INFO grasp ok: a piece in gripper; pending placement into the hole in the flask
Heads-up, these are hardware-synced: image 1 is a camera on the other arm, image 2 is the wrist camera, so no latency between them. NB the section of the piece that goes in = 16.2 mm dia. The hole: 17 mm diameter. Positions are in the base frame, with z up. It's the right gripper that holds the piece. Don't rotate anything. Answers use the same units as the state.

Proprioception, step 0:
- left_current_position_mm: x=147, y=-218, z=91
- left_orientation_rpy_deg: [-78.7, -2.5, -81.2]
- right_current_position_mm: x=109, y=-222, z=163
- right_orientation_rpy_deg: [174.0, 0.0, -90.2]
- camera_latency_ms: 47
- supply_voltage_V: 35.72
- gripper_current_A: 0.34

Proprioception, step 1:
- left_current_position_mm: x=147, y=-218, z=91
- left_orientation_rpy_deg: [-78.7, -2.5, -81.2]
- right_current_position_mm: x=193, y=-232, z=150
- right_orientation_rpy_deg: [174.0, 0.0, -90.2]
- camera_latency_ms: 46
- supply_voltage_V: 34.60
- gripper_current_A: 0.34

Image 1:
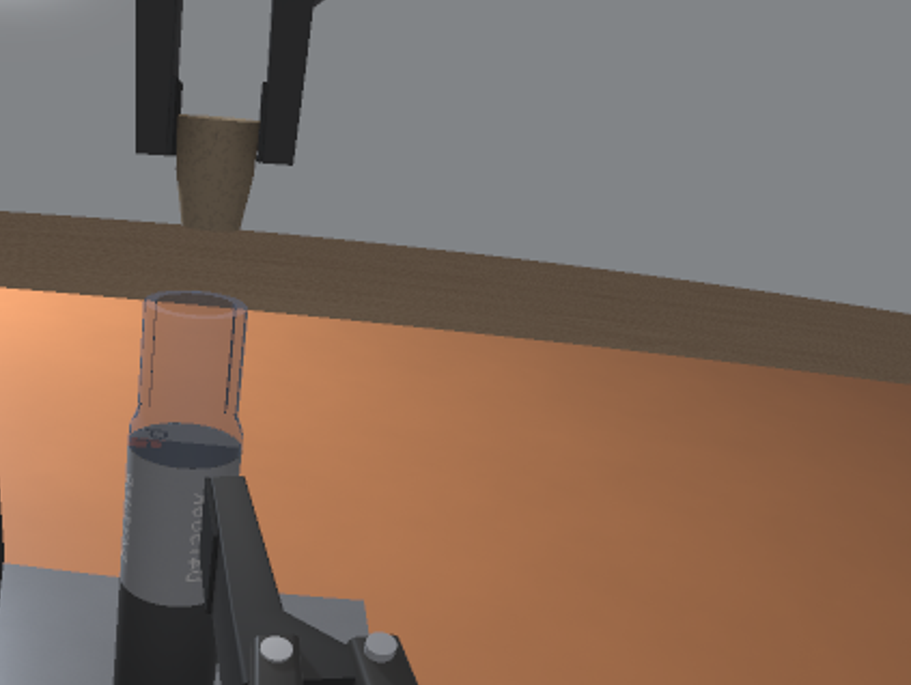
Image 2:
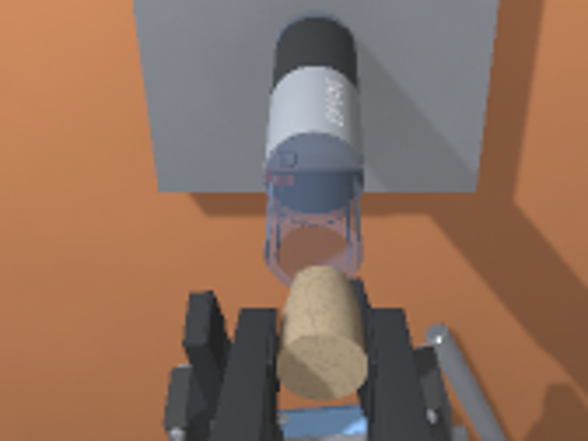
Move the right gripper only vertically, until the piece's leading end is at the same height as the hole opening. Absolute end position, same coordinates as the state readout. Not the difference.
x=193, y=-232, z=134
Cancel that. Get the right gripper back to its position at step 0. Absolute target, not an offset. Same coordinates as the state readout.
x=109, y=-222, z=163
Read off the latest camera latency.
46 ms
